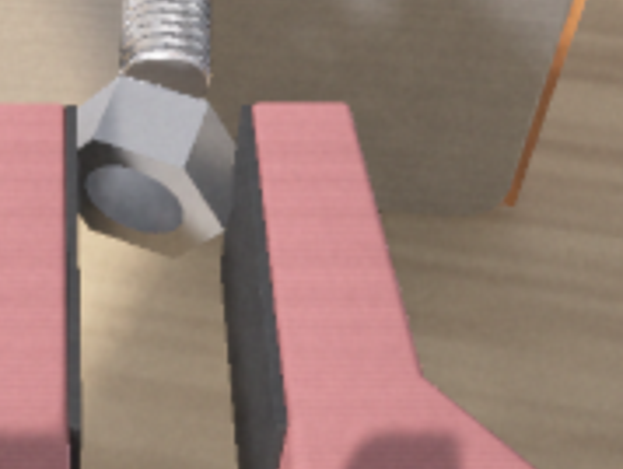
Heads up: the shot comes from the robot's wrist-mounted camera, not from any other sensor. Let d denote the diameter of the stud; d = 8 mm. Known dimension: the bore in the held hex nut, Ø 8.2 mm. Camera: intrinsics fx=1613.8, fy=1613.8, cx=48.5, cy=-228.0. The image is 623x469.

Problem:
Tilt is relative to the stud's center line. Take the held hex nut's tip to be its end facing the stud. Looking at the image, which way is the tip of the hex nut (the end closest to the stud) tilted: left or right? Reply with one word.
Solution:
right

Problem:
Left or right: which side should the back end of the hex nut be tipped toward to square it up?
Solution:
Right

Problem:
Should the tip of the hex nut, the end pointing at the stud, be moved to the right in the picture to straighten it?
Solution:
No
